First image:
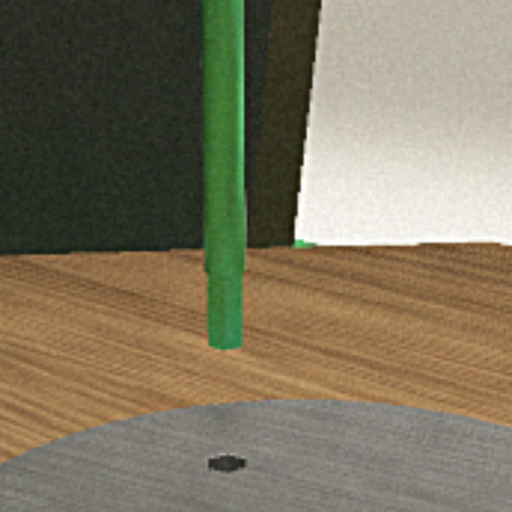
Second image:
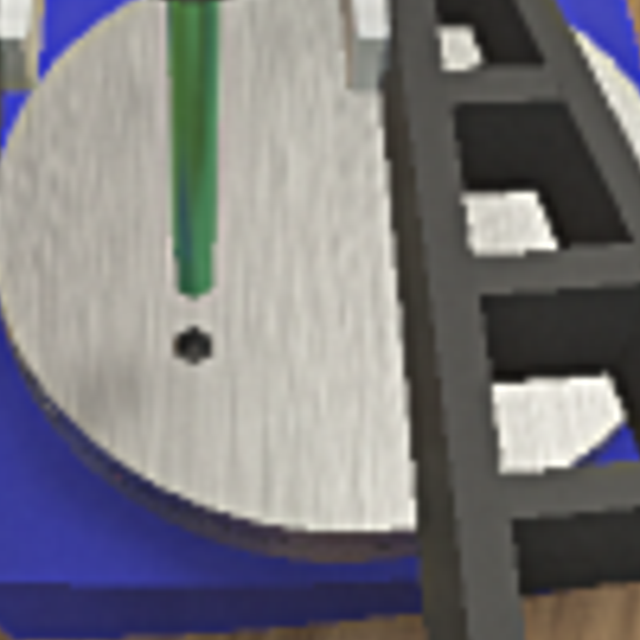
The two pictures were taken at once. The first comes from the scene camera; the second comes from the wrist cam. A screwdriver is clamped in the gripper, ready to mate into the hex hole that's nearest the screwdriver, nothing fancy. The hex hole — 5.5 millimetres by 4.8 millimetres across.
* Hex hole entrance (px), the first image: (227,462)
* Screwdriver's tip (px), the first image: (225,344)
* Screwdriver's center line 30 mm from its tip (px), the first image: (222,110)
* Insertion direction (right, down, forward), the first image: [0.05, 0.89, 0.45]
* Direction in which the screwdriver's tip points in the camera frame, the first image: [0.05, 0.89, 0.46]
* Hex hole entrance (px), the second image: (193,345)
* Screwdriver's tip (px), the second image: (193,282)
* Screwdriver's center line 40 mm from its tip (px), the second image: (194,84)
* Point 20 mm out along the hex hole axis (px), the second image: (193,269)
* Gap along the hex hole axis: 16.8 mm
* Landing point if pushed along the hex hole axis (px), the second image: (193,345)
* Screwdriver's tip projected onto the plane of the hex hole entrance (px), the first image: (227,462)
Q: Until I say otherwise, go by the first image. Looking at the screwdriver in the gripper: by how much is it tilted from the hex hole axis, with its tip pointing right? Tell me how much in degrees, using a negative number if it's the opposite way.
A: 0
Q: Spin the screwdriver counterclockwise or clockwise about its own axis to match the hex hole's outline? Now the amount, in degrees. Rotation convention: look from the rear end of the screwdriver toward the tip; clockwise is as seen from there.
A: Unclear from this view: probably between 20° clockwise and 14° counterclockwise. I'd look again from closer, or from another side.
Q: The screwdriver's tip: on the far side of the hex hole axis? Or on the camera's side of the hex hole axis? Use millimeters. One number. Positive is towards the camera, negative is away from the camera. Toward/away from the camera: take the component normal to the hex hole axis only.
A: 0.0
